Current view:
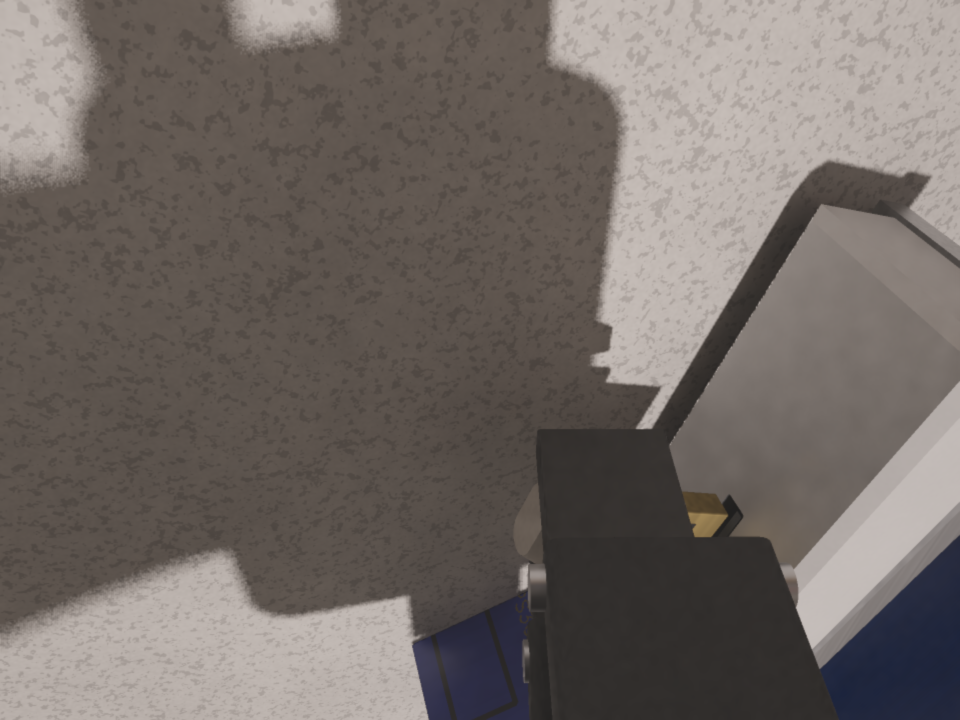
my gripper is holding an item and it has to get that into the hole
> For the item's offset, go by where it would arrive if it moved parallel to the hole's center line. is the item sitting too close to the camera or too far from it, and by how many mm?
too close to the camera, 1 mm

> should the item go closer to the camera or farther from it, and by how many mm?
farther from the camera, 1 mm

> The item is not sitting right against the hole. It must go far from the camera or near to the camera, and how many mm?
Far from the camera, by 1 mm.

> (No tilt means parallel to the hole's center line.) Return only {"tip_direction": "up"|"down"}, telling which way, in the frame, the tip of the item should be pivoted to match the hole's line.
{"tip_direction": "up"}
